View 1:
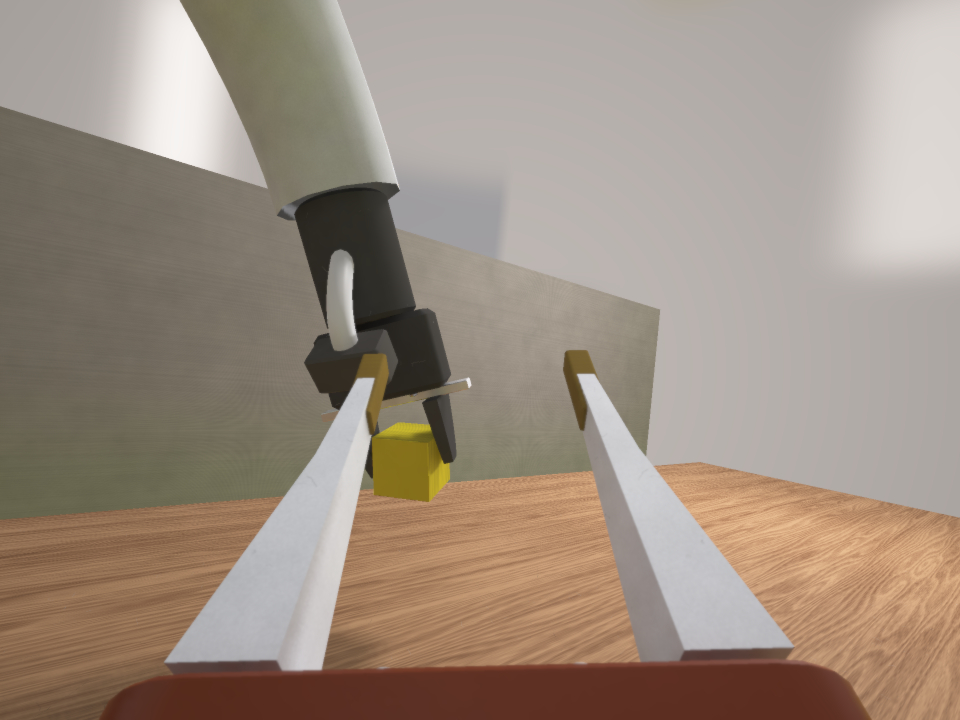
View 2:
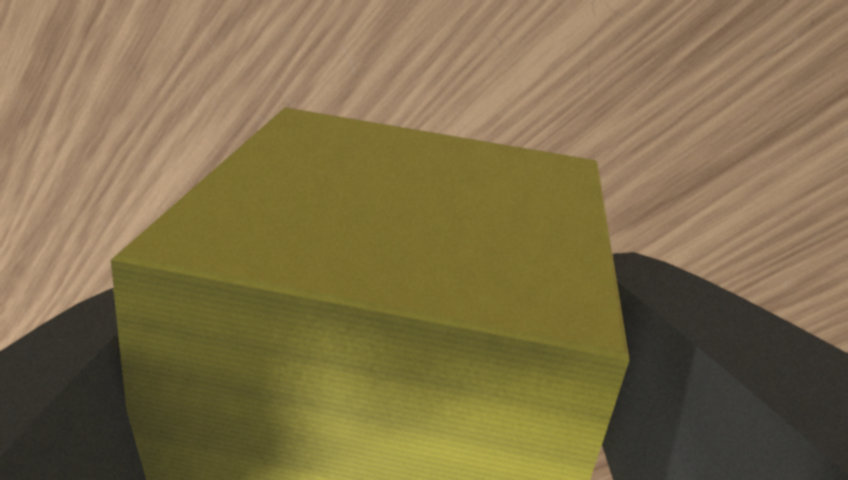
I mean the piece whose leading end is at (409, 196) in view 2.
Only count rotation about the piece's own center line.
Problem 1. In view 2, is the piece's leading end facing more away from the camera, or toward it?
Toward
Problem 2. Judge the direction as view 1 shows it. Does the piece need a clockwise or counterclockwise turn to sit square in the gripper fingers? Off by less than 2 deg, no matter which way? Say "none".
Counterclockwise
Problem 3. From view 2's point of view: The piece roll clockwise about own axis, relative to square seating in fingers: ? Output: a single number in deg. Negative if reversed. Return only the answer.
14
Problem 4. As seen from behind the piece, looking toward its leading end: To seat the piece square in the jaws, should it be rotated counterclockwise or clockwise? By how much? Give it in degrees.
14 deg clockwise
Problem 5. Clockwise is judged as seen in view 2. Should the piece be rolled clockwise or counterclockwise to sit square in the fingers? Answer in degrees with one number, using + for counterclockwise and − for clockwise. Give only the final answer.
14
